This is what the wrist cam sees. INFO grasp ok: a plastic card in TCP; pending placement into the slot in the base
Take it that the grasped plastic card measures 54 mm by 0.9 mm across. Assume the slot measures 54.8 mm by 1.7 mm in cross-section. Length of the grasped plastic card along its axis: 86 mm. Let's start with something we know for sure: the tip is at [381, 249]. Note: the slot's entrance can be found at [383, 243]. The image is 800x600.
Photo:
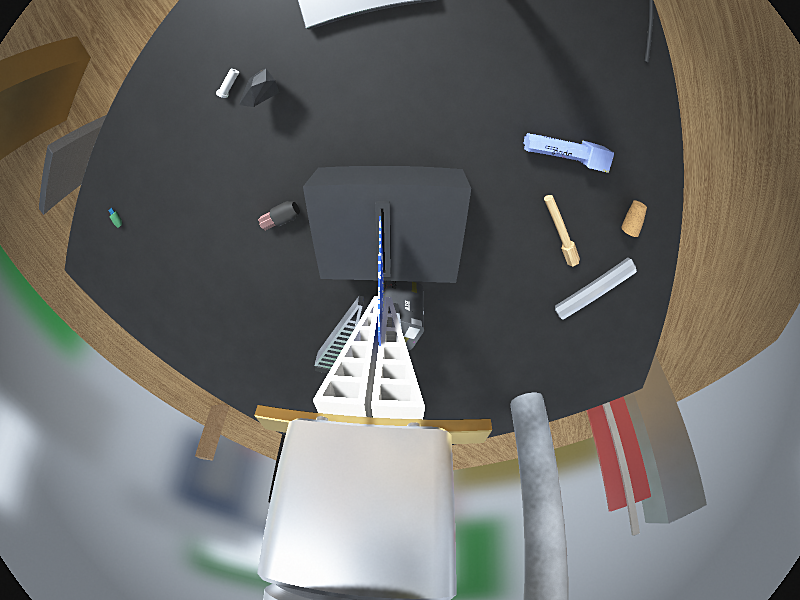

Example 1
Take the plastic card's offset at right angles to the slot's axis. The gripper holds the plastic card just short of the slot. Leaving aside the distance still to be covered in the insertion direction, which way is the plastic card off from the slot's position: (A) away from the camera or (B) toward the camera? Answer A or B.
B

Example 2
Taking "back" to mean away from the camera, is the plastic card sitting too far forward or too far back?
too far forward

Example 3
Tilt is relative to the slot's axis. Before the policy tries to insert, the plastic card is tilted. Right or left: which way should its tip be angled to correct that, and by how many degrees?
Right, 5 degrees

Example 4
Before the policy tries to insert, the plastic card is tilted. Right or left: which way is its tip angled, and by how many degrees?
Left, 5 degrees

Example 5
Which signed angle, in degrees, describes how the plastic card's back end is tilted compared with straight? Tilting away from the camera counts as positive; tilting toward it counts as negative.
+3°

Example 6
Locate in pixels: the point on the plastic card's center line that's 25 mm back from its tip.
[381, 275]

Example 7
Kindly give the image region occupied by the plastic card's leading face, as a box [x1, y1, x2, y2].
[379, 217, 383, 277]

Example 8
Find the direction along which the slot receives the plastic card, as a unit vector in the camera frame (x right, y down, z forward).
[0.04, -0.70, 0.71]

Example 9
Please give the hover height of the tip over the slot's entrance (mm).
11 mm

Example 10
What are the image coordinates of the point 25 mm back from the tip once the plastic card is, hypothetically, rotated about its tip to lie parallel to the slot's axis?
[378, 273]

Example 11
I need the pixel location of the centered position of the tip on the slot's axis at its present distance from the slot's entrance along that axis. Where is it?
[381, 252]

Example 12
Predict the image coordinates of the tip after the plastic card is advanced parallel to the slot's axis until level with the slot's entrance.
[382, 240]
